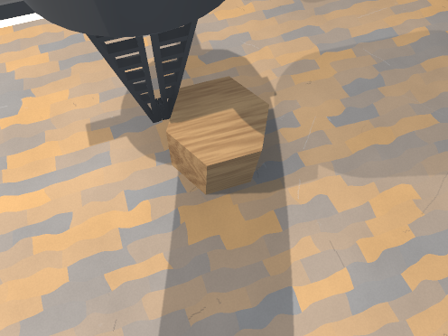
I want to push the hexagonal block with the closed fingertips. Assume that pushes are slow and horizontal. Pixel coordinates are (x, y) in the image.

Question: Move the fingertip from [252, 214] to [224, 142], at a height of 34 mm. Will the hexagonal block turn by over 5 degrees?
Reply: No.
